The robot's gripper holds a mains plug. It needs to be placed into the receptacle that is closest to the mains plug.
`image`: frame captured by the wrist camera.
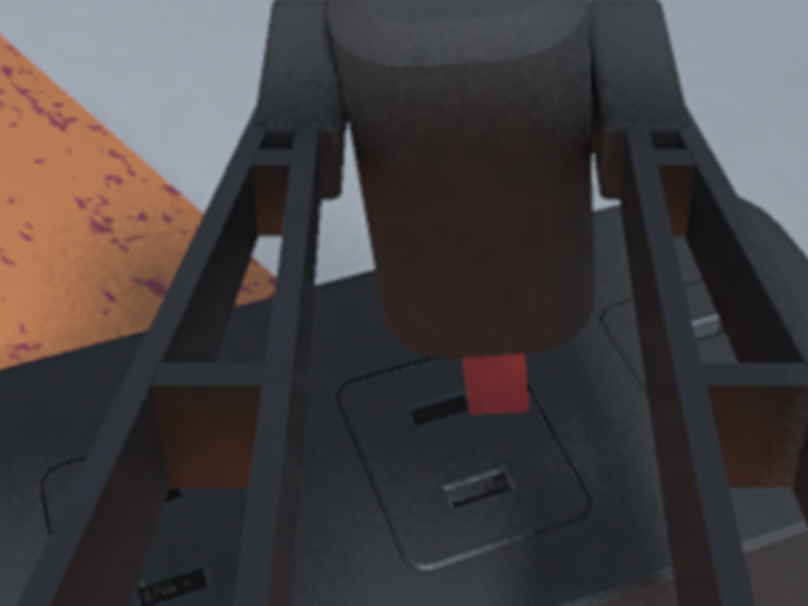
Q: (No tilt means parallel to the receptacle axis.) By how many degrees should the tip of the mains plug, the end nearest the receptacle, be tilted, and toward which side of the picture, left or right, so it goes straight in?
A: 5° to the left
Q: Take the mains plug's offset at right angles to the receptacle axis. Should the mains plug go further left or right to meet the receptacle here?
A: left
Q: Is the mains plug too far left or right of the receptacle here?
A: right
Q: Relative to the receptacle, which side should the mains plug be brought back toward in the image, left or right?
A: Left
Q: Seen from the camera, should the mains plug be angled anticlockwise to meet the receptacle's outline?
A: Yes
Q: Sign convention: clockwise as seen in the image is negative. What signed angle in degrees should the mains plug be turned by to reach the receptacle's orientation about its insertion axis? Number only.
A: 21
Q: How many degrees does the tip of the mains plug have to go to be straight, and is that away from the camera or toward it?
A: 6°, toward the camera
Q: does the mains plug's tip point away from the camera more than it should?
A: yes
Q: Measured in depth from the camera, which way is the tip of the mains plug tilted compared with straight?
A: Away from the camera
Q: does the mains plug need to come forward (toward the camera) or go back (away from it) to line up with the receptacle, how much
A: back, 3.8 mm
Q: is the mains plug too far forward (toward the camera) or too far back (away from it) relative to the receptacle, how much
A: too far forward, 3.8 mm
